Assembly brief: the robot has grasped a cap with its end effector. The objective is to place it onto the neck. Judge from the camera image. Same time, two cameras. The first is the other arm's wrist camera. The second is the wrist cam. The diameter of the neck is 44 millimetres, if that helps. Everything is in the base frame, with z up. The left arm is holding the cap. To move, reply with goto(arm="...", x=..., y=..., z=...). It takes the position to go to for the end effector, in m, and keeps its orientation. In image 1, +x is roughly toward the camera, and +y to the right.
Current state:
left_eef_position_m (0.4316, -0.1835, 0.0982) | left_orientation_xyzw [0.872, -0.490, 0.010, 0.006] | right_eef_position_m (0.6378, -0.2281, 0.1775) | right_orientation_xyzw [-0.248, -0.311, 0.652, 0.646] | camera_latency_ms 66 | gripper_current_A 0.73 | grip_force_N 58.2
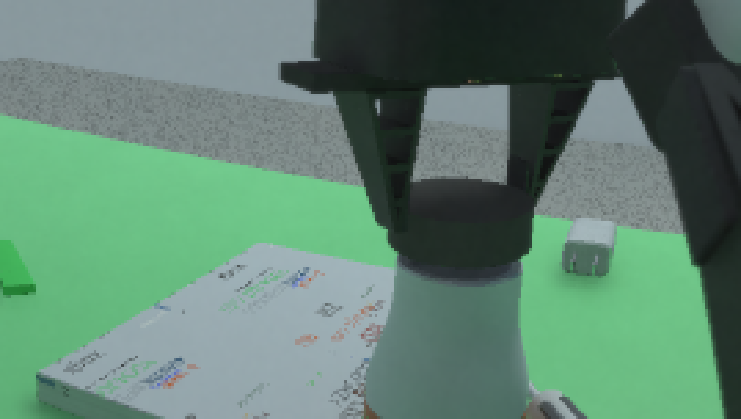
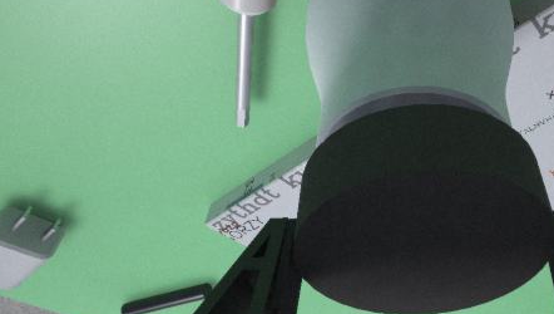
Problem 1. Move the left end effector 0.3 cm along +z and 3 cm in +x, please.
goto(arm="left", x=0.4616, y=-0.1835, z=0.1012)
